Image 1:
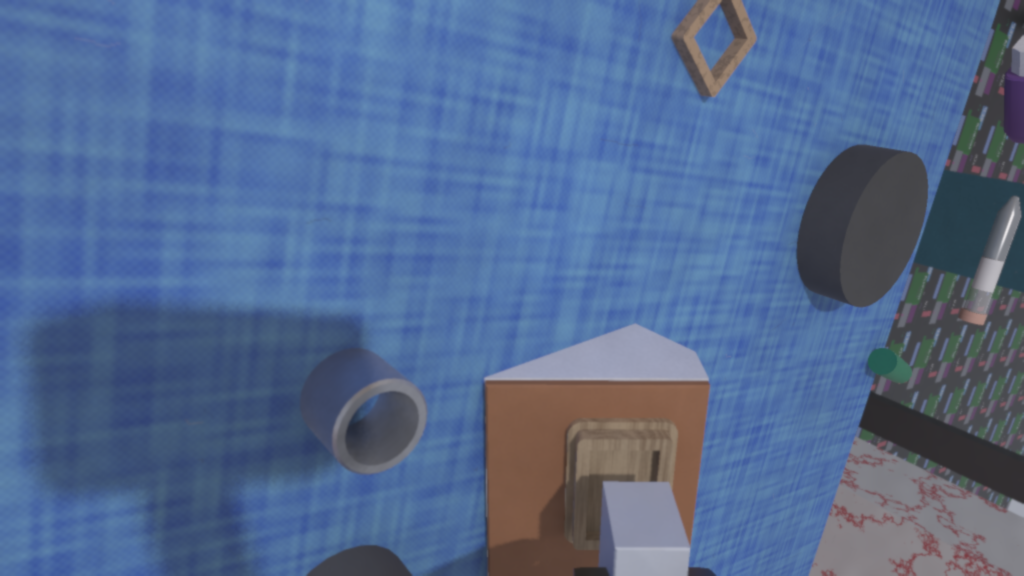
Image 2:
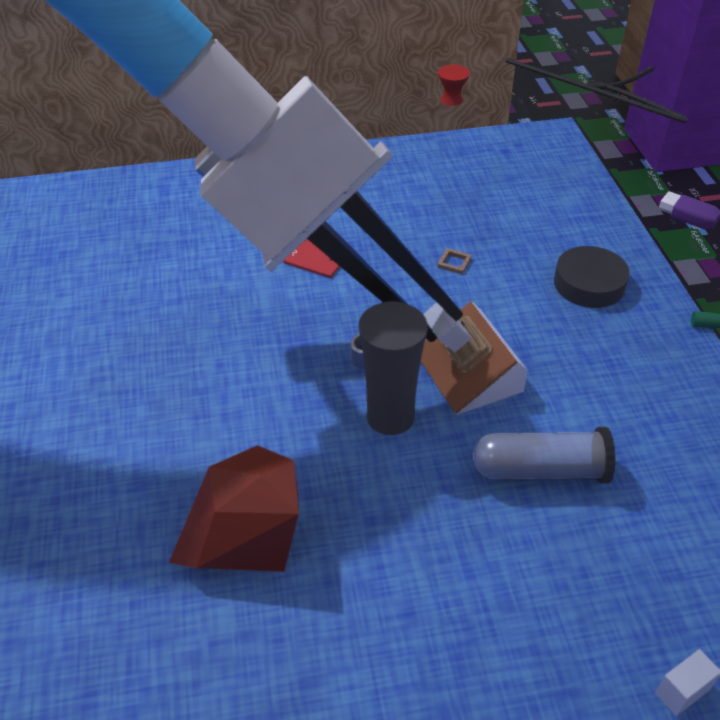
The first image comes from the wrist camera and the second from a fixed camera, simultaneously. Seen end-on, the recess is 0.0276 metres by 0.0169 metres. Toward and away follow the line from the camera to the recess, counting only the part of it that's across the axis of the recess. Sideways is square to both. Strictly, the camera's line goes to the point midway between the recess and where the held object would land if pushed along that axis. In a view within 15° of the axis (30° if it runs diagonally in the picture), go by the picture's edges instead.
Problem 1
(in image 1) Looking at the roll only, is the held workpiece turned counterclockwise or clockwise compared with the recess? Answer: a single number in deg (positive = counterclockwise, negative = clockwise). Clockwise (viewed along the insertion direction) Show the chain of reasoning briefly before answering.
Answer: Across its leading end, its midline runs from [600, 526] to [664, 527]
Matched to the recess, that would run from [600, 526] to [664, 527]
So it's rolled about 0°
Answer: 0

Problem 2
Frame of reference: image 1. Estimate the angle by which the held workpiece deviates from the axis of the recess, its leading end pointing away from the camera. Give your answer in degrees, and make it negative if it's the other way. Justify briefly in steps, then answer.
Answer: If it were straight, the held workpiece would be seen about 42° from end-on
It's seen about 40° from end-on
Its tail end leans 42 - 40 = 2° toward the camera, so its leading end points away from the camera
Answer: 2

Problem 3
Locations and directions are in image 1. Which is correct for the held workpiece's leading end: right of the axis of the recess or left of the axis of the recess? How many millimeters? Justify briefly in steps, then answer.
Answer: Leading end at [632, 527], recess at [621, 496]
Gap along the axis ≈ 11.5 mm
Pushed straight in, it lands at [625, 495]
Its miss has a component of 3.9 px right
Scale that way ≈ 4.03 px/mm
Offset = 3.9 / 4.03 = 1.0 mm
Answer: 1.0 mm right

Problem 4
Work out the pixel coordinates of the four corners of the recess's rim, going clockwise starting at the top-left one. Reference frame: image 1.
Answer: [590, 450], [660, 450], [651, 540], [585, 540]

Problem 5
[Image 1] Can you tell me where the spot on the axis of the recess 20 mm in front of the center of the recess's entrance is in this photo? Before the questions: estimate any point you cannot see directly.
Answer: [634, 555]

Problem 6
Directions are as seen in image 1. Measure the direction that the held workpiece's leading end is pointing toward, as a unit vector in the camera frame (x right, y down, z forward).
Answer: [0.01, -0.35, 0.94]

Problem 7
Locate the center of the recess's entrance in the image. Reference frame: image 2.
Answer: [462, 341]

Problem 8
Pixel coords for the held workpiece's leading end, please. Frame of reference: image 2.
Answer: [454, 333]

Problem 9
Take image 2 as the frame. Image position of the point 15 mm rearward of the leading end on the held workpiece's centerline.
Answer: [443, 324]

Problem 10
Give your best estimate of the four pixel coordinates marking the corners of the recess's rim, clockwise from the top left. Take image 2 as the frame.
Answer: [444, 336], [462, 320], [481, 346], [462, 362]

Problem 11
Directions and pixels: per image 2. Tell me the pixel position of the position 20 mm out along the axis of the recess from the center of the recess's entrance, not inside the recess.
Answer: [448, 329]

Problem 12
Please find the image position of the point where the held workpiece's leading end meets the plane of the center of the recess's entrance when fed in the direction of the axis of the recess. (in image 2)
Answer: [462, 340]
